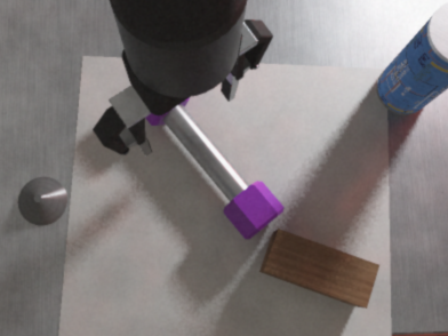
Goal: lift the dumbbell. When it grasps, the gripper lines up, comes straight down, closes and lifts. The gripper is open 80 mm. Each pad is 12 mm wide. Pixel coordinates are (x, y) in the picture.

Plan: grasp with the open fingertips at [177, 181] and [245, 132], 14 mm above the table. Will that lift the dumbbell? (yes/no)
yes
